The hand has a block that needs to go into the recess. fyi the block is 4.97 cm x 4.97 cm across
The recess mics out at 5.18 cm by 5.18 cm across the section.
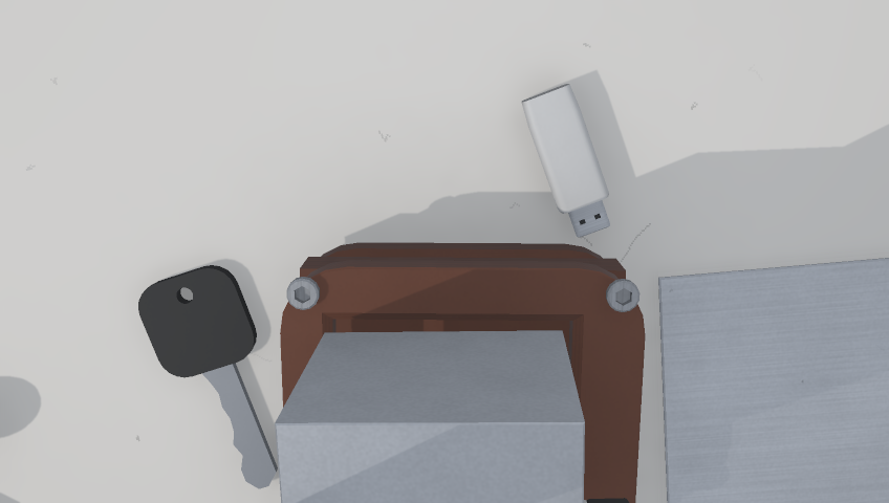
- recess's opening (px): (451, 435)
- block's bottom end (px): (445, 440)
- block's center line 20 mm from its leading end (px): (440, 486)
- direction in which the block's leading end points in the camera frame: [0.05, -0.25, 0.97]
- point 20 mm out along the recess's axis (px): (451, 477)
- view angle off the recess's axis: 24 degrees
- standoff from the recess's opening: 3 mm
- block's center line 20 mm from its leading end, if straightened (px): (444, 483)
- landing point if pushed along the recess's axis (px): (446, 433)
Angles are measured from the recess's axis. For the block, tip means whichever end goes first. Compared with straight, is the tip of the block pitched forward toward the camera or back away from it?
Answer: The tip is pitched forward toward the camera.
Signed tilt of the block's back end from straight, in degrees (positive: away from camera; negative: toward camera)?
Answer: +2°
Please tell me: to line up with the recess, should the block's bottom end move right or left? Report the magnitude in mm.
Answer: right, 1 mm
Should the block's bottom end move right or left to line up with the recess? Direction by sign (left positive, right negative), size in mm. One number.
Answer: -1
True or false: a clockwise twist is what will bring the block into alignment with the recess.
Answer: True
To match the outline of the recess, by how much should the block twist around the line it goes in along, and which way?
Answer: Clockwise, 2°.
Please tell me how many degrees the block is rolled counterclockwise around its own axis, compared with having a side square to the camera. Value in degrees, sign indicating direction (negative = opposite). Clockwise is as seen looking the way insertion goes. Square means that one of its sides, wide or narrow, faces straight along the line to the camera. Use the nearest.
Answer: +7
